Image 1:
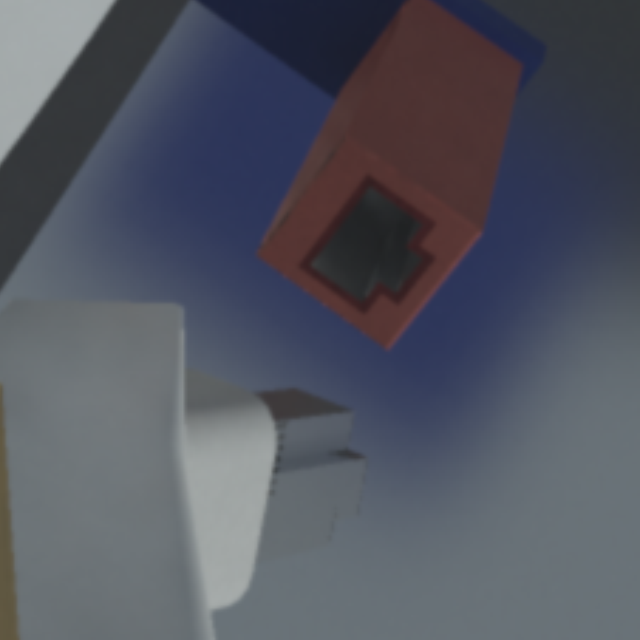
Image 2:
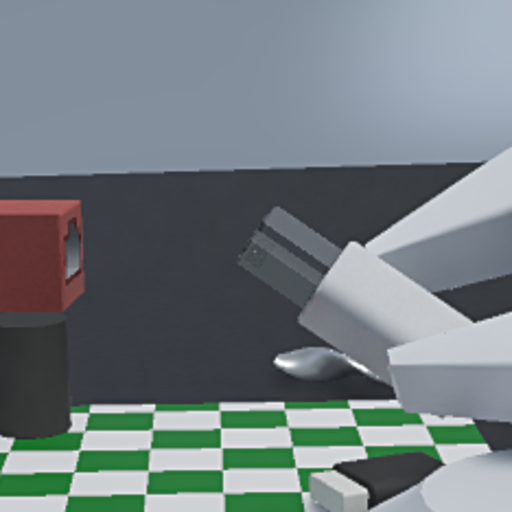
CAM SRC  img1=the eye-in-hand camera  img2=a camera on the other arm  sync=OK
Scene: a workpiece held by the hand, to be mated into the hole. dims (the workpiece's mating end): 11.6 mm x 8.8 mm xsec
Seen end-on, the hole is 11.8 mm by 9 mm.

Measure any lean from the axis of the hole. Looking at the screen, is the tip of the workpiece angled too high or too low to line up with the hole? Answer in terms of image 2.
Too high
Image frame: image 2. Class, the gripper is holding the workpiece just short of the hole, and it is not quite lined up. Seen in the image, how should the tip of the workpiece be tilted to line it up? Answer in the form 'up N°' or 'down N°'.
down 33.7°
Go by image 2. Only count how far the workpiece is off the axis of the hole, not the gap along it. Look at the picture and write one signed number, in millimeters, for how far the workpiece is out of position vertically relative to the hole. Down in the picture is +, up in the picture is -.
-3.9 mm
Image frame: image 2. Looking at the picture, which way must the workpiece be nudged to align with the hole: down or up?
Down
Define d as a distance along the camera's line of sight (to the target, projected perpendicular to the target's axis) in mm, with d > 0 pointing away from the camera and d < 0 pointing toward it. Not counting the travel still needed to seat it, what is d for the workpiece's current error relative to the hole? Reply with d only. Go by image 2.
2.3
